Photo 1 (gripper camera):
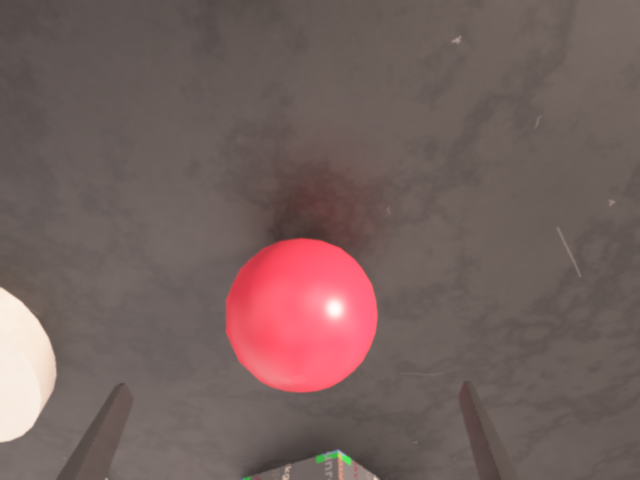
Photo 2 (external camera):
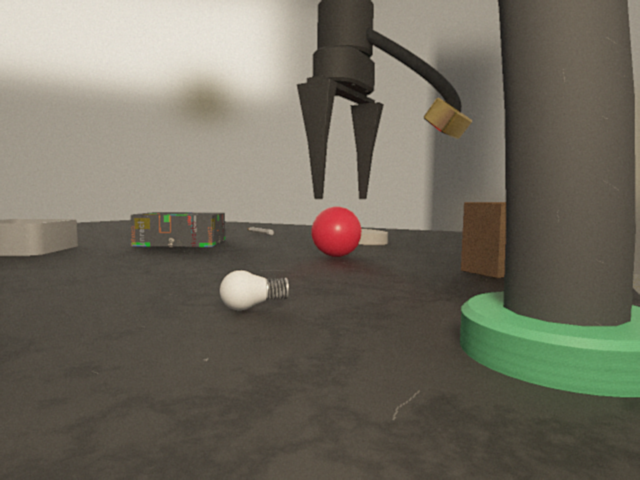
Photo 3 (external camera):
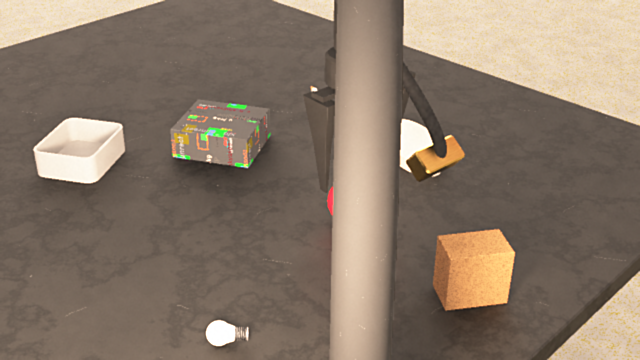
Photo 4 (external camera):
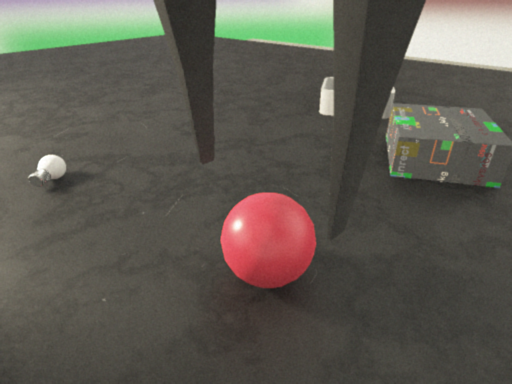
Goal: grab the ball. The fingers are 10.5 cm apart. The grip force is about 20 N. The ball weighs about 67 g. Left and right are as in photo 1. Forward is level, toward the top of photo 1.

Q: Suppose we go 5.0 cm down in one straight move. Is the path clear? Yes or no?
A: Yes
